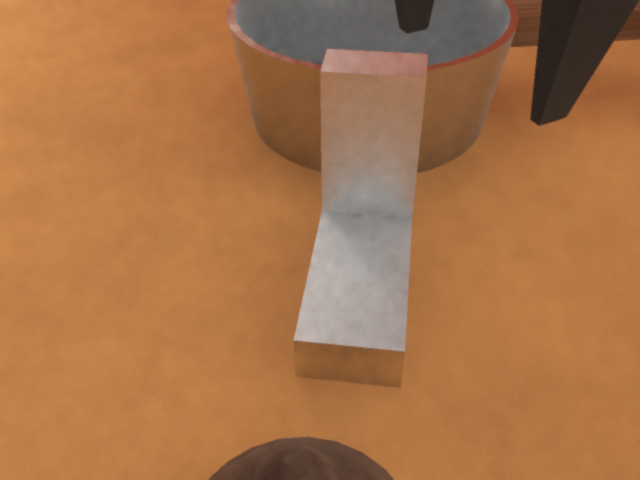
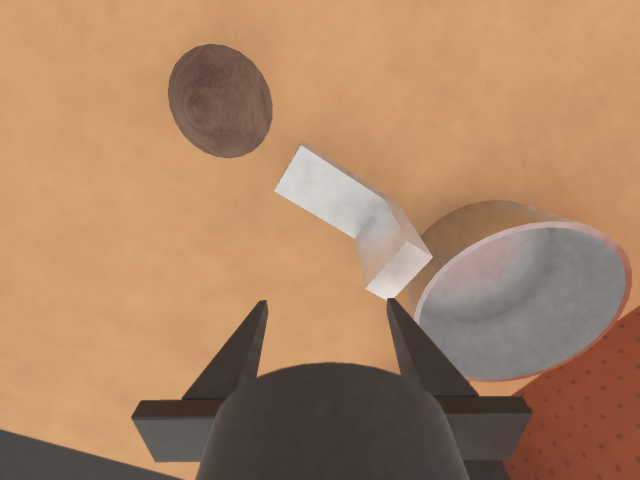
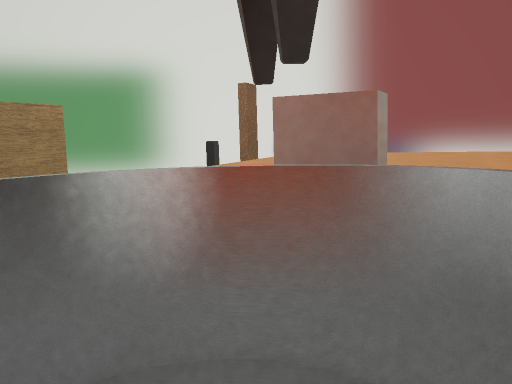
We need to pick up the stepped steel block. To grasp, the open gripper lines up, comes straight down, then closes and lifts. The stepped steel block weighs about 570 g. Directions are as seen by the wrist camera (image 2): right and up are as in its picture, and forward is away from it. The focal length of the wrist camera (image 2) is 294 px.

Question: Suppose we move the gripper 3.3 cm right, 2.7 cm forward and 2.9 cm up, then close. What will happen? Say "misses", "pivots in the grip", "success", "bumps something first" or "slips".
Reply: success
